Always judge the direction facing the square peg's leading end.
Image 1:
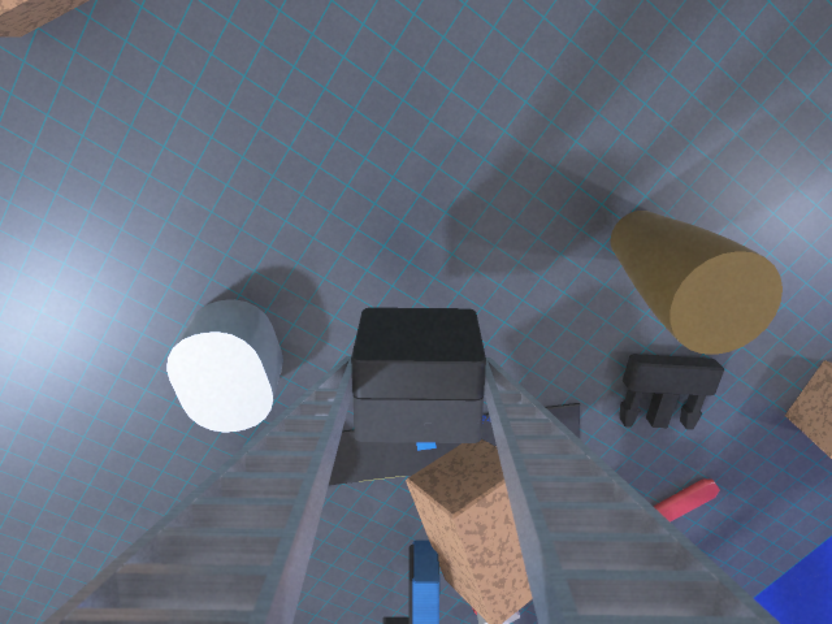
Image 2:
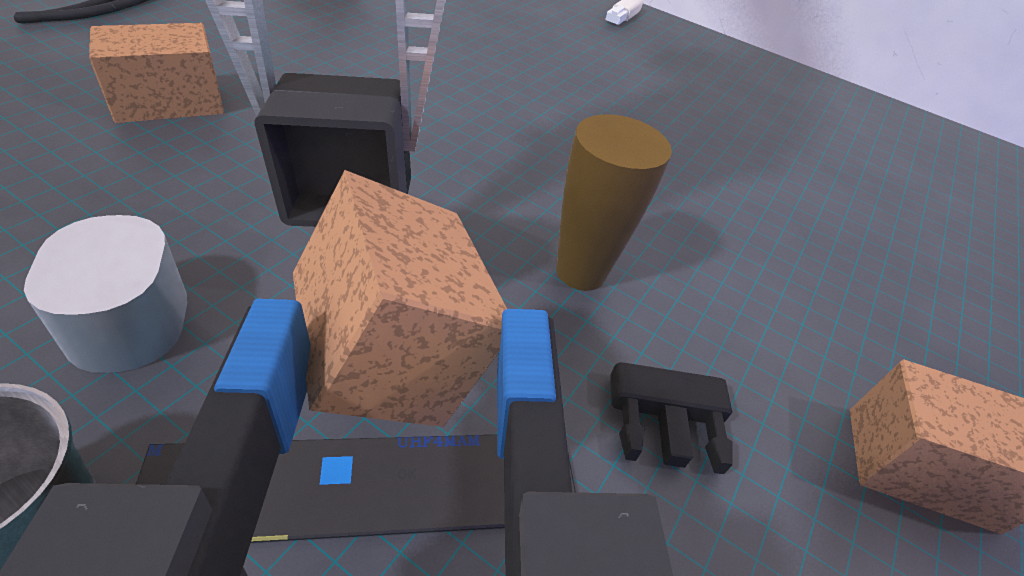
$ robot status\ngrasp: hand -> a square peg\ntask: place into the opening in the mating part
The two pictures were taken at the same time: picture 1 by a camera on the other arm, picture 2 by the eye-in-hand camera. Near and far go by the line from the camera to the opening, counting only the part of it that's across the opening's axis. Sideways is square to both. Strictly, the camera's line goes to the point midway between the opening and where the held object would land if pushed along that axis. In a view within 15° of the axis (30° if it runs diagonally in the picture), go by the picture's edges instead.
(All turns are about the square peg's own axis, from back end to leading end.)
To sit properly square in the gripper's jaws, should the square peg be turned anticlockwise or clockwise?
clockwise
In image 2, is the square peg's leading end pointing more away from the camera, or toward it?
away
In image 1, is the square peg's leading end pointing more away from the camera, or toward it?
toward
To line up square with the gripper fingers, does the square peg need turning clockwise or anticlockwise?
clockwise
